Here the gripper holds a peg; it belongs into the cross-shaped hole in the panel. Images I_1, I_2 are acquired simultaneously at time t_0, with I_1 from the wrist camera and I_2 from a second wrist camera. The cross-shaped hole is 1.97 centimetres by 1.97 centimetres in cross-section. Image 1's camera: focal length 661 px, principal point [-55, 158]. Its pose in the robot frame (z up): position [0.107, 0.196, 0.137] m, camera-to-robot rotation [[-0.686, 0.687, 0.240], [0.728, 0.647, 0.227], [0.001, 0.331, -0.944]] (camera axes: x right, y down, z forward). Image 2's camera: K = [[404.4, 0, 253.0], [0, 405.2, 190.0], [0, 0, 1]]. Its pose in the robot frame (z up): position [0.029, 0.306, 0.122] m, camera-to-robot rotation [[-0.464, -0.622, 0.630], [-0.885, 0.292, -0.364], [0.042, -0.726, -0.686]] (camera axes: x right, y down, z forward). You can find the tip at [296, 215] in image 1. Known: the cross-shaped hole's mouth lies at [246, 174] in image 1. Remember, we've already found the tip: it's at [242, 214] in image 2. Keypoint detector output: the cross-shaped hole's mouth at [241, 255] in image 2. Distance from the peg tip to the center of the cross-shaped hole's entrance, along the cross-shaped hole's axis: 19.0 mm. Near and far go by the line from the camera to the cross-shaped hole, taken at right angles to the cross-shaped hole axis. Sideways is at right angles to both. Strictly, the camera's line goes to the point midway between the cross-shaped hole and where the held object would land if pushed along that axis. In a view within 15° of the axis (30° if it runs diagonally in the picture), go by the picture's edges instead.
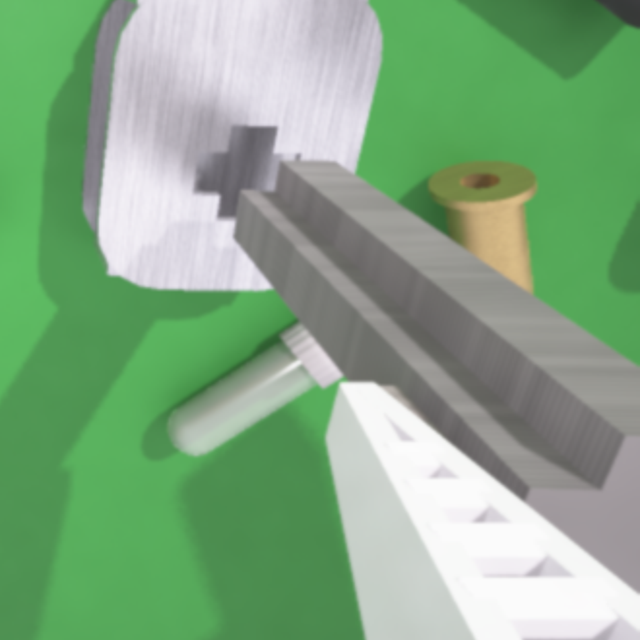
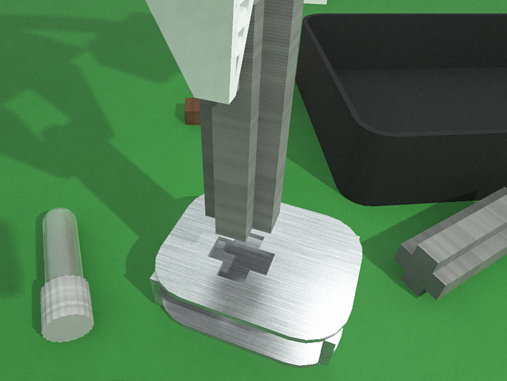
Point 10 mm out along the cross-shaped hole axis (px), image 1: [270, 194]
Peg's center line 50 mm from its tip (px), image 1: [539, 440]
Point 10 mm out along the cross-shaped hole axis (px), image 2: [242, 234]
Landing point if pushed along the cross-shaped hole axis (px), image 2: [241, 255]
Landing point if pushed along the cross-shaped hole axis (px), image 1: [246, 174]

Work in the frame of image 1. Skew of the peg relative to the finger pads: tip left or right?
Right

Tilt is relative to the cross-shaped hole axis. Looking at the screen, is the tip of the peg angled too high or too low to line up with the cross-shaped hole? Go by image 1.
Too high

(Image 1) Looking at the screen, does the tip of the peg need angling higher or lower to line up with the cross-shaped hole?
Lower

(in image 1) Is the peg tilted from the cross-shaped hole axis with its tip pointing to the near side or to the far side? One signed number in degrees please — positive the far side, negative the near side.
1

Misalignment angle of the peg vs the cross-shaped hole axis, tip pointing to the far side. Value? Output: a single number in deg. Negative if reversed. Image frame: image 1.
1

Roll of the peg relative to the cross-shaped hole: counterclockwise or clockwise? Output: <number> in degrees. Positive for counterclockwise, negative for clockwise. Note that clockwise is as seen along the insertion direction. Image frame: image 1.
1

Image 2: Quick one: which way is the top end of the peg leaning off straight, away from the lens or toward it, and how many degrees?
Away from the lens, 2°

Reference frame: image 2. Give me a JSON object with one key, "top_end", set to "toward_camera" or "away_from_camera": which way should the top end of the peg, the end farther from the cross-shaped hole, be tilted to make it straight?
{"top_end": "toward_camera"}
